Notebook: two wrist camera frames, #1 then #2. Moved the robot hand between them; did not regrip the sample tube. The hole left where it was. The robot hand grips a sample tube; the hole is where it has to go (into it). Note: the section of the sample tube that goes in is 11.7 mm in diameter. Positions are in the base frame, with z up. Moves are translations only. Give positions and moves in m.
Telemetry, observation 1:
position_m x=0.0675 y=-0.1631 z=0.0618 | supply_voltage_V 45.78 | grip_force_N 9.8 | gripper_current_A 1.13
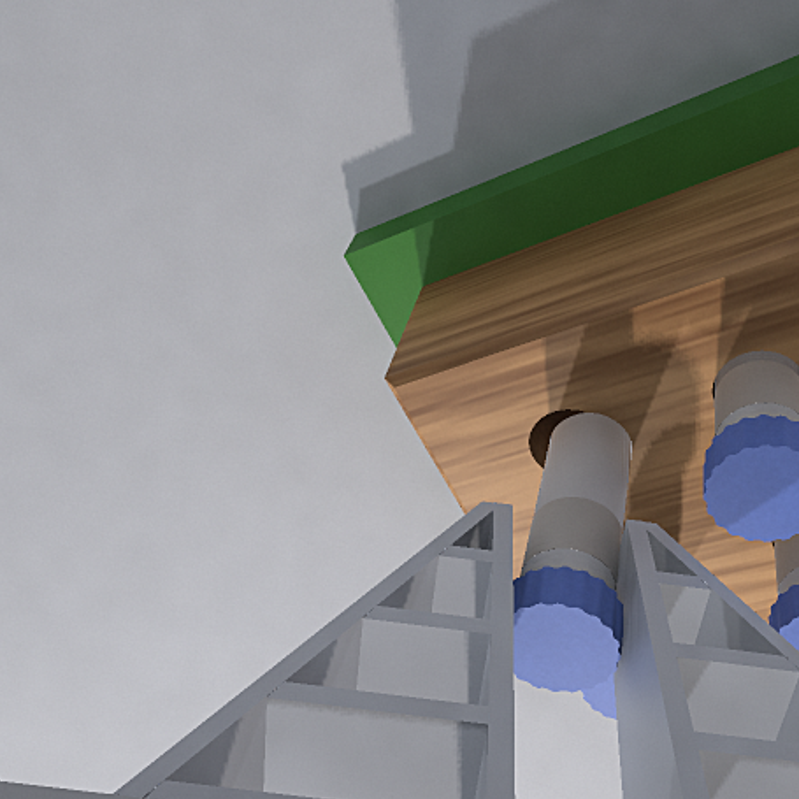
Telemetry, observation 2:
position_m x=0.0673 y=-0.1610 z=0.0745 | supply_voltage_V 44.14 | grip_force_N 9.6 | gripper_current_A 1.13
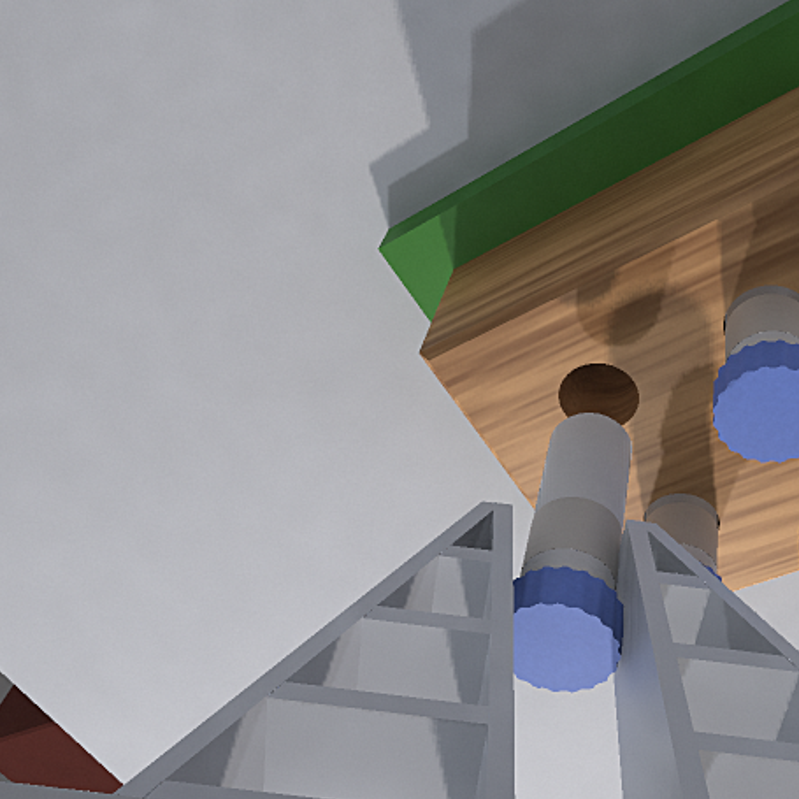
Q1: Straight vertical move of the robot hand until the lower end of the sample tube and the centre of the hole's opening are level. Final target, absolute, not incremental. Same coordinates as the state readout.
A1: x=0.0673 y=-0.1610 z=0.0615
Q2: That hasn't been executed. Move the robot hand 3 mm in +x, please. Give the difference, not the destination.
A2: x=0.0030 y=0.0000 z=0.0000
